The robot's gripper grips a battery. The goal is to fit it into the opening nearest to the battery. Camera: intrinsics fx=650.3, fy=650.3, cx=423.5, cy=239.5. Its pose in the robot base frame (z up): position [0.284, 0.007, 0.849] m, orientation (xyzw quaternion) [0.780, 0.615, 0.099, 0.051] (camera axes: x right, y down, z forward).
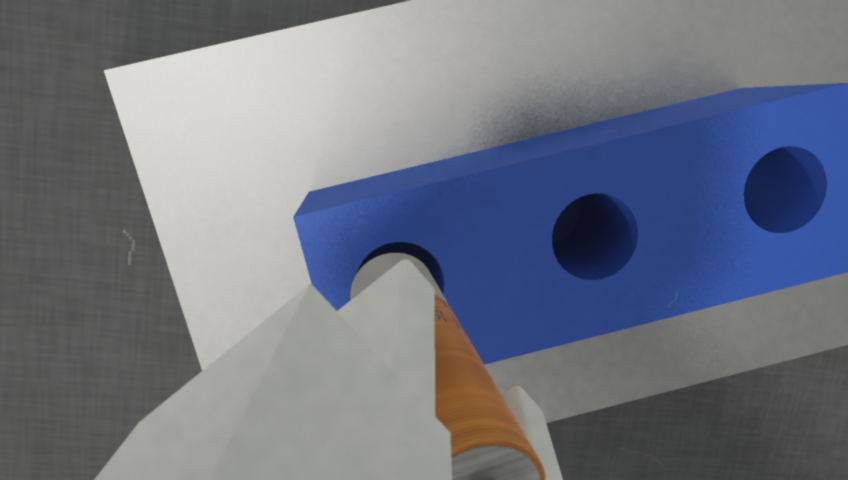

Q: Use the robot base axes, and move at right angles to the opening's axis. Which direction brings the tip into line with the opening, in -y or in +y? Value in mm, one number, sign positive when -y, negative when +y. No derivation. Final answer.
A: -1.3

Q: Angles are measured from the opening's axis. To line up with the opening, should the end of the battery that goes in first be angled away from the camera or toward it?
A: away

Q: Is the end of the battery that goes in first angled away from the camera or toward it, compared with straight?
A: toward

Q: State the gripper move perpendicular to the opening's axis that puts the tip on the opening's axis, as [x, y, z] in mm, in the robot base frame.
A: [3.1, 1.3, 0.0]

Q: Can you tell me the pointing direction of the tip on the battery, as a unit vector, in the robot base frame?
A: [-0.18, -0.09, -0.98]

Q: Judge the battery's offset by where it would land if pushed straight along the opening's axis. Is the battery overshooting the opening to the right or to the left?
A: left

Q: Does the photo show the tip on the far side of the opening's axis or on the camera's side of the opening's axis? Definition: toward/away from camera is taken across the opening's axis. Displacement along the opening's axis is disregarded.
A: camera's side

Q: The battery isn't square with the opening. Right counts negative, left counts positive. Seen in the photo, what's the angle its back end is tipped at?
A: -6°

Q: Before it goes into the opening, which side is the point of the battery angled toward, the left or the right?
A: It's angled toward the left.

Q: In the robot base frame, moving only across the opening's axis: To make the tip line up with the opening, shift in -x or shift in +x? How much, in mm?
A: +x, 3.1 mm

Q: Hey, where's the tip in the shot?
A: (392, 290)

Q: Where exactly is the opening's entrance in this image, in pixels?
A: (399, 285)

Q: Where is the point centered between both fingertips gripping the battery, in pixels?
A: (436, 366)

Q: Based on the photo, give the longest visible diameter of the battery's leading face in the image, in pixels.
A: 84 px

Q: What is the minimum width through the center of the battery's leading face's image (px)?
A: 74 px

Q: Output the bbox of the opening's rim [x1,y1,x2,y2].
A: [354, 242, 444, 328]

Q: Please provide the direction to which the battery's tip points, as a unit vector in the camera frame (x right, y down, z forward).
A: [-0.22, -0.35, 0.91]

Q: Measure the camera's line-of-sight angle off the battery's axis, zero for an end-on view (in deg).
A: 27°

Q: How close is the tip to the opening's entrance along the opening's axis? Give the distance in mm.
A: 12.7 mm

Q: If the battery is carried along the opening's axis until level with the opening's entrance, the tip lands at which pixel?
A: (389, 272)
